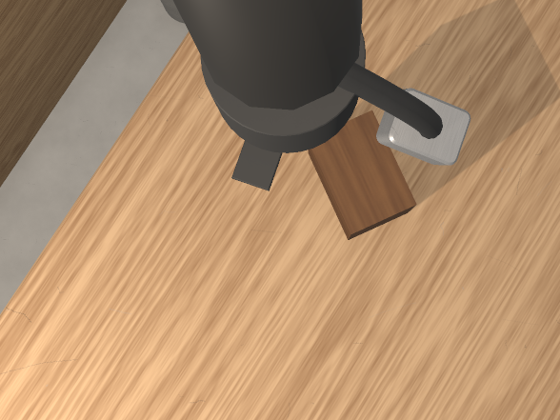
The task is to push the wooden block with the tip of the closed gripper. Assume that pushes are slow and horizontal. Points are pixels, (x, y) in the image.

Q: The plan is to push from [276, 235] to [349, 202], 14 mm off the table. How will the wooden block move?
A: It slides, and turns counterclockwise by about 10° (seen from above).
